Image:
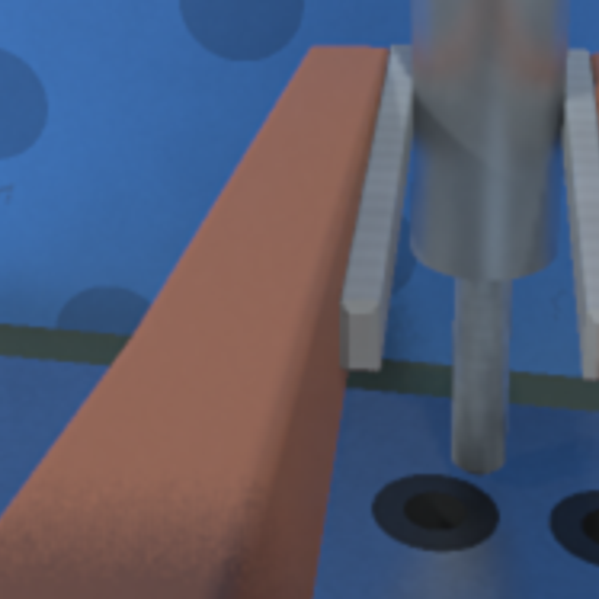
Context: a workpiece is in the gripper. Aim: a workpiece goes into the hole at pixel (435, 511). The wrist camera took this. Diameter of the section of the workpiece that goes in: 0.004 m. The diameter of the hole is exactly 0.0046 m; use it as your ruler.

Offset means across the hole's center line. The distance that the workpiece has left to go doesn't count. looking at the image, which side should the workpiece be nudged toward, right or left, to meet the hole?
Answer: left

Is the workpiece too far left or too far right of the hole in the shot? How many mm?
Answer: Right, 2.8 mm

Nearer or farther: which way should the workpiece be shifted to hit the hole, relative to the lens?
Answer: Nearer

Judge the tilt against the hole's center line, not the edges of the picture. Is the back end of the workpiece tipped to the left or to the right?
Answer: left

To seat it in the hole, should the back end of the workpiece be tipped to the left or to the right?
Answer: right

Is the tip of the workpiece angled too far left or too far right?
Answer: Too far right

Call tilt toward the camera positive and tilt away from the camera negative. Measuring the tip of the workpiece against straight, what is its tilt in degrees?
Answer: -2°

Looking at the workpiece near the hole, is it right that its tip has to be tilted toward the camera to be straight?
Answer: Yes

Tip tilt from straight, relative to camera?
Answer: 2° away from the camera.
